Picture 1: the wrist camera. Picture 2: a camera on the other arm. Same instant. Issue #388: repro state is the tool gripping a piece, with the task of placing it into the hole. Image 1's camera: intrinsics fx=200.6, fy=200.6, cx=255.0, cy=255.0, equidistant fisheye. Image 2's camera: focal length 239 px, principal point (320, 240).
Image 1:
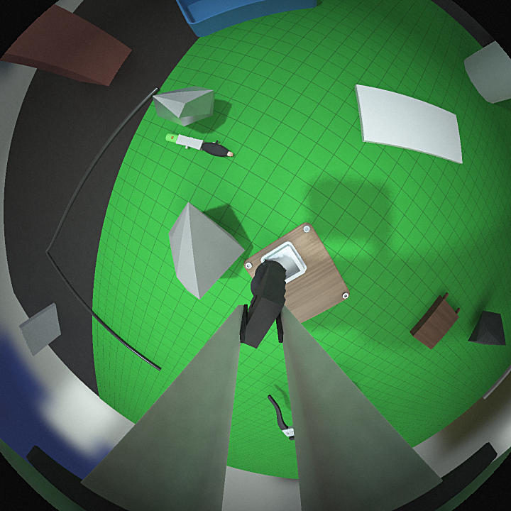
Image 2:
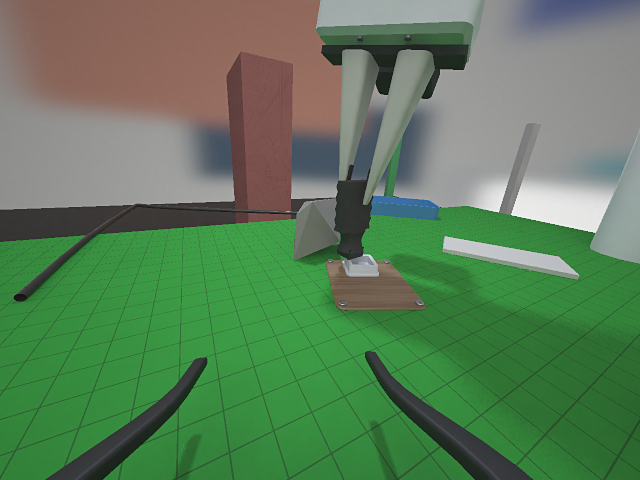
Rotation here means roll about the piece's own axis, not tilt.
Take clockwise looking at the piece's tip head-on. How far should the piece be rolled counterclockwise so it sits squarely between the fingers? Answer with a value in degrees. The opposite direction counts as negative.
-25
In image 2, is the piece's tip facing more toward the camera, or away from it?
Away
